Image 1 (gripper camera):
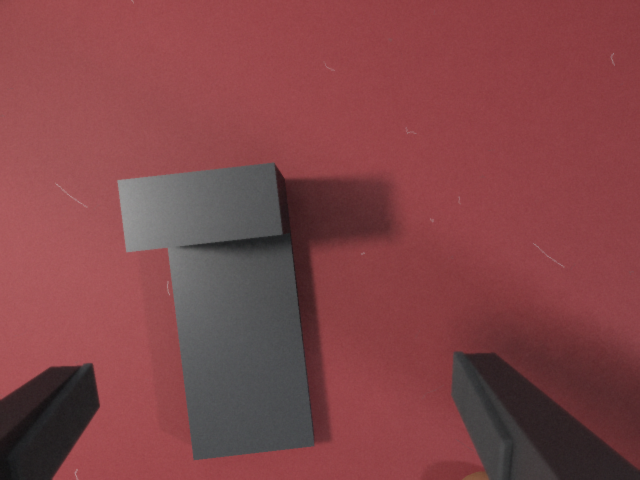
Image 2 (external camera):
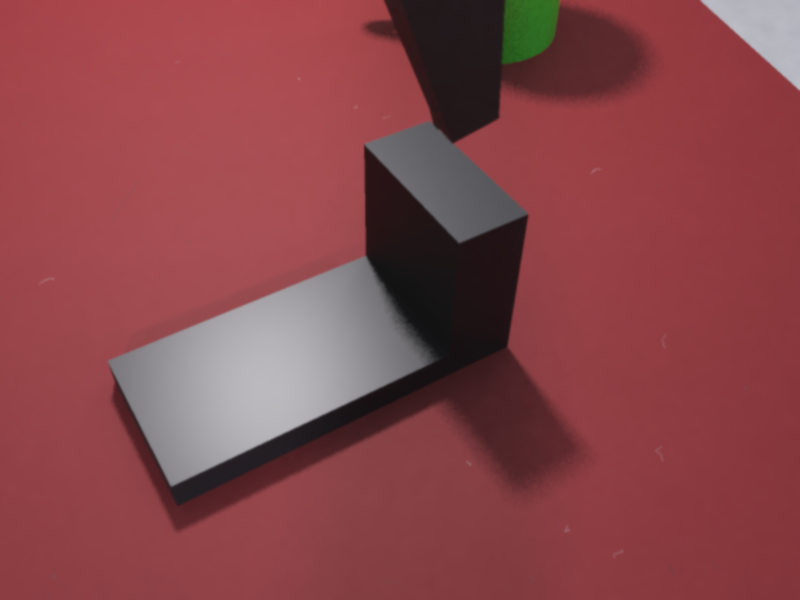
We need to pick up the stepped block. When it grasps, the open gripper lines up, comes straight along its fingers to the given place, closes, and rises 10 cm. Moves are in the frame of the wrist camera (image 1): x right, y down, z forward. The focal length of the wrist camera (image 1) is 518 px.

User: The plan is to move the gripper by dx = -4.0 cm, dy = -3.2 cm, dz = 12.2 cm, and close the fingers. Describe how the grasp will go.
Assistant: It's held firmly, and lifts cleanly.

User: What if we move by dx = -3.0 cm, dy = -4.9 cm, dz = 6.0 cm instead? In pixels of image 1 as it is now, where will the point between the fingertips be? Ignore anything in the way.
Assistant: (200, 186)

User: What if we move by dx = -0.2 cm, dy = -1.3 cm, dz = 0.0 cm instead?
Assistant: (265, 319)
